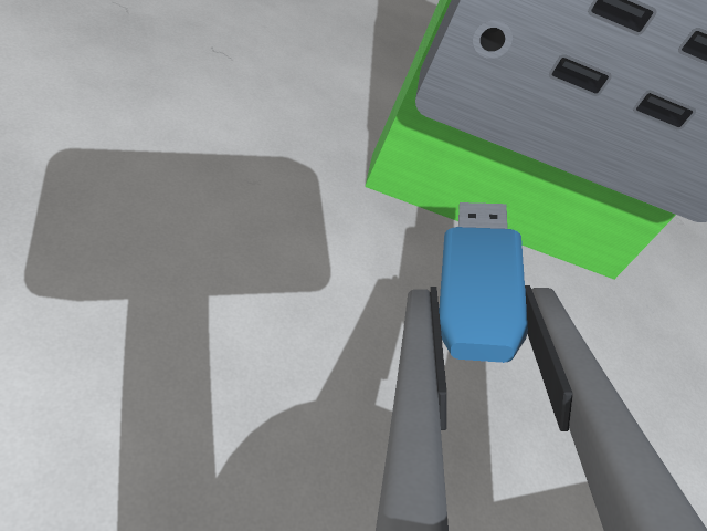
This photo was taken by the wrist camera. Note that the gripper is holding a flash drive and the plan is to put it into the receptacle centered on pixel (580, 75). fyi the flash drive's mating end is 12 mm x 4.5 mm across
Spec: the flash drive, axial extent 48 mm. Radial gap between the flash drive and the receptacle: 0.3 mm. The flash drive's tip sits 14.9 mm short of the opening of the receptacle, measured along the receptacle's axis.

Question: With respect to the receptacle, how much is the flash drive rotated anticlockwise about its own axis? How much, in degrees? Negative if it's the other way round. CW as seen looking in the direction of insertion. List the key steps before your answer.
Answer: Across its tip, its midline runs from (459, 208) to (505, 210)
Matched to the receptacle, that would run from (461, 201) to (503, 217)
So it's rolled about 23° anticlockwise
Answer: +23

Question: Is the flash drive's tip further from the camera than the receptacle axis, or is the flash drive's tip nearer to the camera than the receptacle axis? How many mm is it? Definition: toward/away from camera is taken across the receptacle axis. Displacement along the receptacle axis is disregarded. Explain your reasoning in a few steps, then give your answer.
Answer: Tip at (482, 209), receptacle at (580, 75)
Gap along the axis ≈ 14.9 mm
Pushed straight in, it lands at (482, 176)
Its miss has a component of 84.6 px further from the camera
Scale that way ≈ 3.36 px/mm
Offset = 84.6 / 3.36 = 25.2 mm
Answer: further, 25.2 mm

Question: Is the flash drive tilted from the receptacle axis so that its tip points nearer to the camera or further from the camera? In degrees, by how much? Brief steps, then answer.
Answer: If it were straight, the flash drive would be seen about 38° from end-on
It's seen about 38° from end-on
Its back end leans 38 - 38 = 0°
Answer: 0°

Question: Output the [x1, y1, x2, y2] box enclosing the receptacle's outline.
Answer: [550, 56, 609, 94]

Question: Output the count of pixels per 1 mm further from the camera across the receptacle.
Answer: 3.8

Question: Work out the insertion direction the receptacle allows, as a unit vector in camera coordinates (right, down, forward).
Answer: [0.15, -0.68, 0.72]

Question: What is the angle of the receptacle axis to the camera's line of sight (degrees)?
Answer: 28°

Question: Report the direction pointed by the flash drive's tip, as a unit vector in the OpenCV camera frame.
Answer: [0.15, -0.68, 0.72]

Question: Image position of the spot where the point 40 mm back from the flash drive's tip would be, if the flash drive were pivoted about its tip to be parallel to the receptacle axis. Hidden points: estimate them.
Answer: (482, 323)

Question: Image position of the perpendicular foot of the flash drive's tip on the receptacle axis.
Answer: (587, 106)
